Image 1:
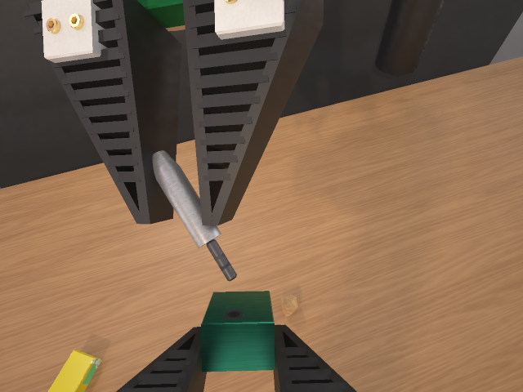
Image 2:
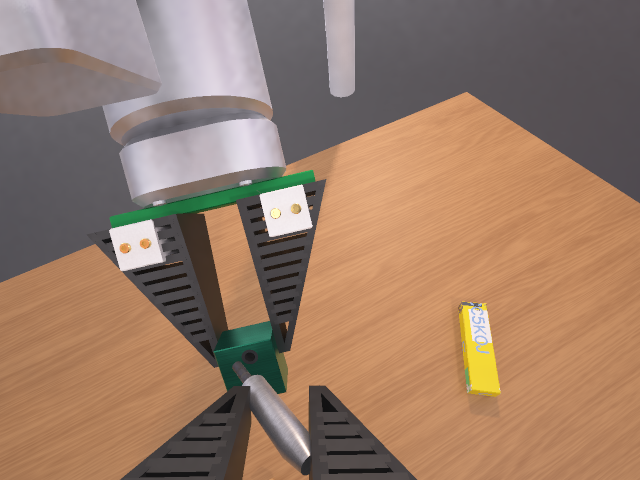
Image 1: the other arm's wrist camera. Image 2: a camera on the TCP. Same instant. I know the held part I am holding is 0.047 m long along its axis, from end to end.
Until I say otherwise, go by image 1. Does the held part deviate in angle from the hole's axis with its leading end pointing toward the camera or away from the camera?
Toward
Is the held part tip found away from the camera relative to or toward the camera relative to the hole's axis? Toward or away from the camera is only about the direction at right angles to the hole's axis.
Toward
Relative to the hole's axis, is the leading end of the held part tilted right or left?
Right
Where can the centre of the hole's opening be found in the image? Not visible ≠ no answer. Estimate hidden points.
(233, 314)
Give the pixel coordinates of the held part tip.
(233, 279)
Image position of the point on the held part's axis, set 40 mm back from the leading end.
(168, 173)
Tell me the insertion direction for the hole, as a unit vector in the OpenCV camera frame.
[0.01, 1.00, 0.05]
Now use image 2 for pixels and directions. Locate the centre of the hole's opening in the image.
(249, 356)
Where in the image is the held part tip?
(236, 365)
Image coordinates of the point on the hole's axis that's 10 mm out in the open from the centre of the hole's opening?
(245, 372)
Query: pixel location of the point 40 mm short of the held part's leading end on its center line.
(295, 443)
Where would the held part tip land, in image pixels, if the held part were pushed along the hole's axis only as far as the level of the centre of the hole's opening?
(243, 342)
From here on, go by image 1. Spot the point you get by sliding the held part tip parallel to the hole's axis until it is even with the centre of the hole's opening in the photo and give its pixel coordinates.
(233, 325)
